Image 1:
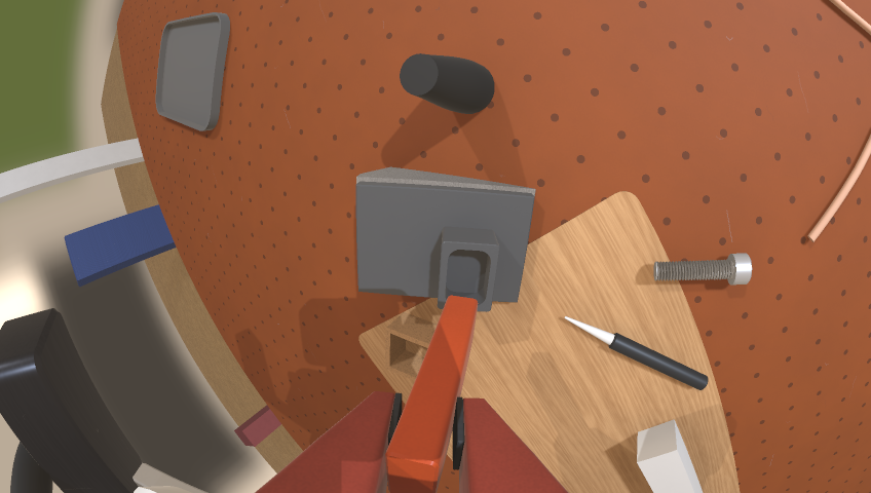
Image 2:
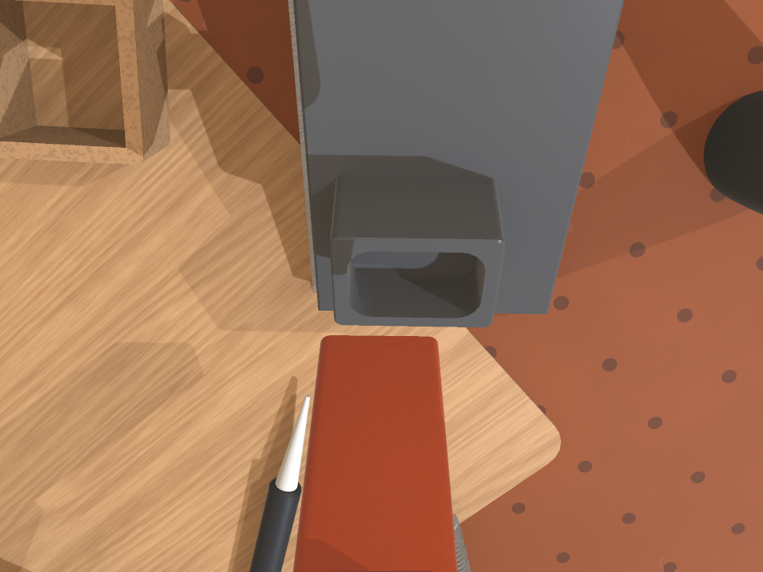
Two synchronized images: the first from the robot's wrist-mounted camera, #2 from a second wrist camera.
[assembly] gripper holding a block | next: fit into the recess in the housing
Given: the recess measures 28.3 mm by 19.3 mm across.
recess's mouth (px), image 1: (467, 278)
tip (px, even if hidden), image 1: (460, 318)
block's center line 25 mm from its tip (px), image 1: (449, 356)
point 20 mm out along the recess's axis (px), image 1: (469, 301)
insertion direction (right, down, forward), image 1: [0.03, -0.36, 0.93]
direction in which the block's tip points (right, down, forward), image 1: [0.20, -0.33, 0.92]
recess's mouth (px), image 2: (415, 286)
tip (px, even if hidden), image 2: (379, 359)
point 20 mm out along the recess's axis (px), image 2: (417, 360)
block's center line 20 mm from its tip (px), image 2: (377, 440)
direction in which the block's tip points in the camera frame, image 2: [0.01, -0.57, 0.82]
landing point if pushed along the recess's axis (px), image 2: (381, 275)
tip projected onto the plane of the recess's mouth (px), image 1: (459, 292)
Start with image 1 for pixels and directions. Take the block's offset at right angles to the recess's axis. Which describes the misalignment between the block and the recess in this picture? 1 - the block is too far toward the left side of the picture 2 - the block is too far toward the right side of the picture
1
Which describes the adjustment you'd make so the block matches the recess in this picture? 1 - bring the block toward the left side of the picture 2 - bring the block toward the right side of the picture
2
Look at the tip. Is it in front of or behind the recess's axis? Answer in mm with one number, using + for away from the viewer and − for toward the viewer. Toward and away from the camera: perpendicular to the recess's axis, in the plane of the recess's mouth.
+7
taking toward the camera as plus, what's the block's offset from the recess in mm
-7 mm
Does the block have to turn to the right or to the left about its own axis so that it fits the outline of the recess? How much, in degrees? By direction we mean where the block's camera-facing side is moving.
0 degrees
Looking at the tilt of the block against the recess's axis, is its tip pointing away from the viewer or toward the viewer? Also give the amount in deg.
2 degrees away
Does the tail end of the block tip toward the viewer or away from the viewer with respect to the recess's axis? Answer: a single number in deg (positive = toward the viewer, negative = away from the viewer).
+2
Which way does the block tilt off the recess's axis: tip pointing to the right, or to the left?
right
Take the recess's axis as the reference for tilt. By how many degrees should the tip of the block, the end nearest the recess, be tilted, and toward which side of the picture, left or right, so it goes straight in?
10° to the left
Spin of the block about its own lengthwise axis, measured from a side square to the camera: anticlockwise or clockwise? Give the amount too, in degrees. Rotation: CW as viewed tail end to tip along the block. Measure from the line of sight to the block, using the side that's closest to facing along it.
8 degrees anticlockwise
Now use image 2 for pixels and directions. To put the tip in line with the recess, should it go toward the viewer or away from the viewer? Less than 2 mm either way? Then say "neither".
away
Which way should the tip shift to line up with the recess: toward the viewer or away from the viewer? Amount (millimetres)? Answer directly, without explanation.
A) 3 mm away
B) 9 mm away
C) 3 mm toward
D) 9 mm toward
A
